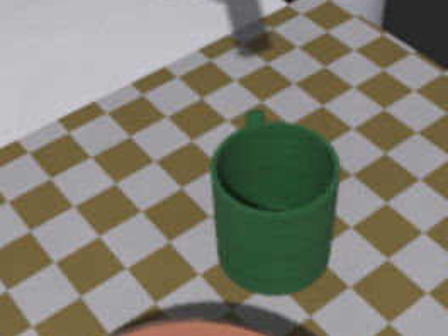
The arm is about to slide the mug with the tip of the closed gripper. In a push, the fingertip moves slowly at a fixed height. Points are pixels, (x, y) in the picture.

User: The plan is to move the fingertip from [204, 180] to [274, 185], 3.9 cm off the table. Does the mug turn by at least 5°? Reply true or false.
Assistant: true
